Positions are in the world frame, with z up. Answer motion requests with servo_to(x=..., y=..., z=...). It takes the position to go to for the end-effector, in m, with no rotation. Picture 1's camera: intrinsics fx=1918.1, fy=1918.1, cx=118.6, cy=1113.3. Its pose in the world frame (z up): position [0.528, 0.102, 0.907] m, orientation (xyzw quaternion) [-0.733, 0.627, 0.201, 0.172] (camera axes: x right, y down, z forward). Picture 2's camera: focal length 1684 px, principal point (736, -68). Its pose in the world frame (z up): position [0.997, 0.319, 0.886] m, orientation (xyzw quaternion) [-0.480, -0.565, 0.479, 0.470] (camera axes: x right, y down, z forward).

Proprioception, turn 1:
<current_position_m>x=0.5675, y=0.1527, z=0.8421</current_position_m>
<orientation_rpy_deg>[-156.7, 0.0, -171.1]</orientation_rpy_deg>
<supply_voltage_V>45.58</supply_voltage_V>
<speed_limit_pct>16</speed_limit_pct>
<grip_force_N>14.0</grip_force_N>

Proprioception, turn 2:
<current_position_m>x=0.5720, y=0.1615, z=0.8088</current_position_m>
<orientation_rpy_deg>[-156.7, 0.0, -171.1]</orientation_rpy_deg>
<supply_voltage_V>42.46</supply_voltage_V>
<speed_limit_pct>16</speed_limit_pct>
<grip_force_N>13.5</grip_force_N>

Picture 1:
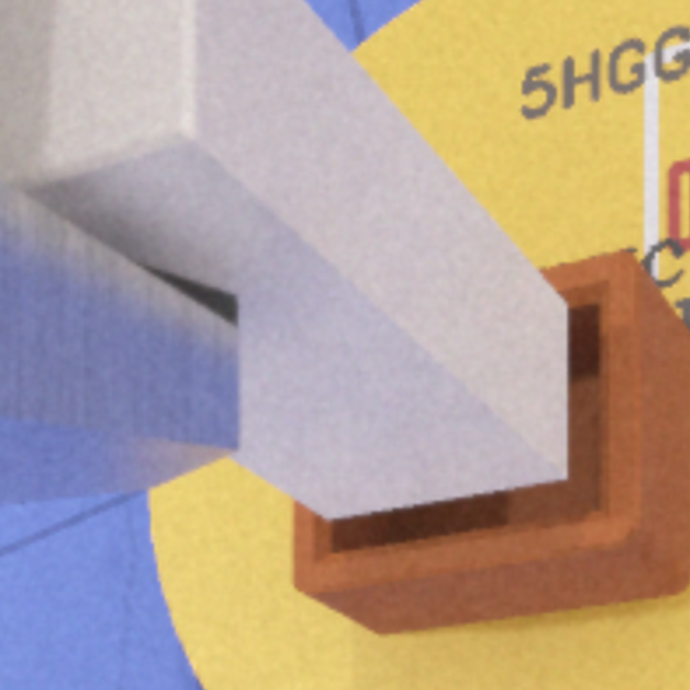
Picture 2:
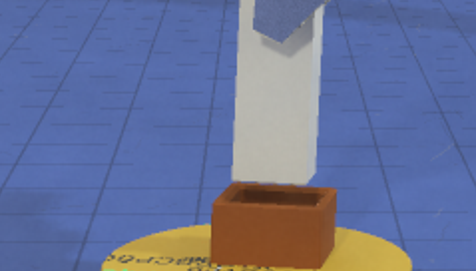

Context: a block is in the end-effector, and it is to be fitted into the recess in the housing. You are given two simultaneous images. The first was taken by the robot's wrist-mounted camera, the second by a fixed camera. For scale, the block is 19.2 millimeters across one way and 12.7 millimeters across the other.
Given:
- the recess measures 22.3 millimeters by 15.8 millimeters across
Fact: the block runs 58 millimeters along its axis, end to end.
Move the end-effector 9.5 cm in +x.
servo_to(x=0.6670, y=0.1615, z=0.8088)
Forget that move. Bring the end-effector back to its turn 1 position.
servo_to(x=0.5675, y=0.1527, z=0.8421)
